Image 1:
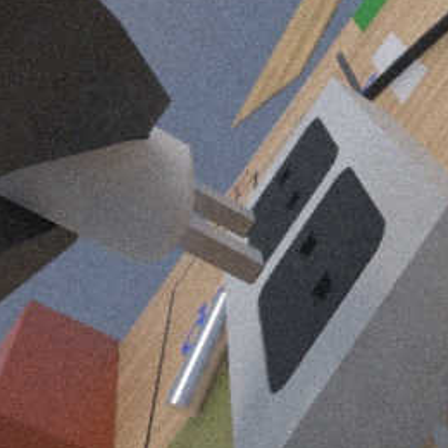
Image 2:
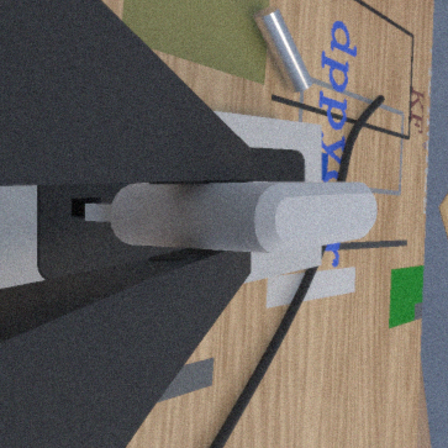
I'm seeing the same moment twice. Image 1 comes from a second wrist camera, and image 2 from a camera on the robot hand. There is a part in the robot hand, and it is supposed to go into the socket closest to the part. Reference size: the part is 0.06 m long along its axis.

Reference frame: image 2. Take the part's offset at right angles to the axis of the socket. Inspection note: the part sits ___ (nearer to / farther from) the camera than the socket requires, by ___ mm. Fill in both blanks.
Nearer to, 7.3 mm
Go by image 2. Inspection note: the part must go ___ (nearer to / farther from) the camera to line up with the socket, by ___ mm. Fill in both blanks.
Farther from, 7.3 mm
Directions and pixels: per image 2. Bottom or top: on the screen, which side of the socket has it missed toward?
bottom
